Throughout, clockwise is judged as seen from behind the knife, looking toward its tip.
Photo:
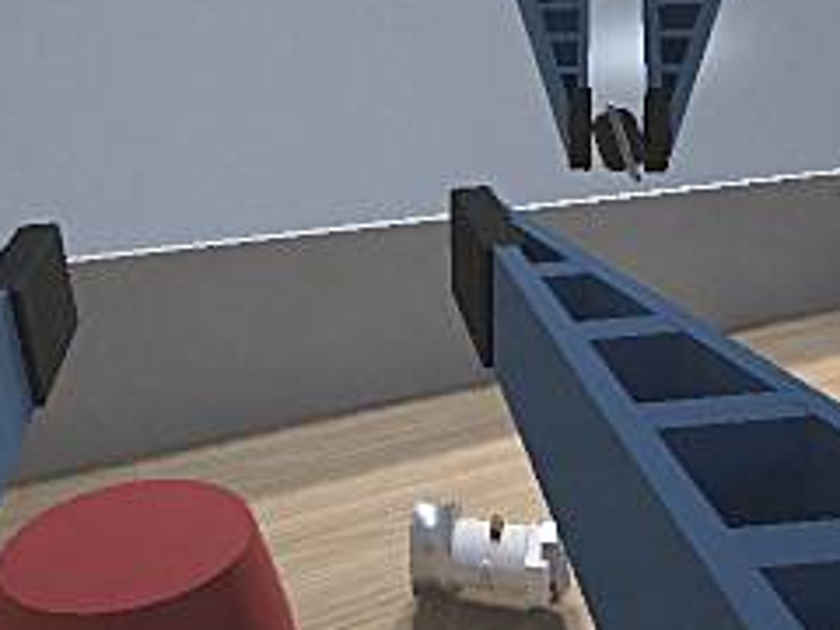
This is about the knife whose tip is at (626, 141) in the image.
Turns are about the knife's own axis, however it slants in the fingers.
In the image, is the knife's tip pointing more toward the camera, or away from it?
toward
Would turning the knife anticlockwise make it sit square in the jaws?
yes
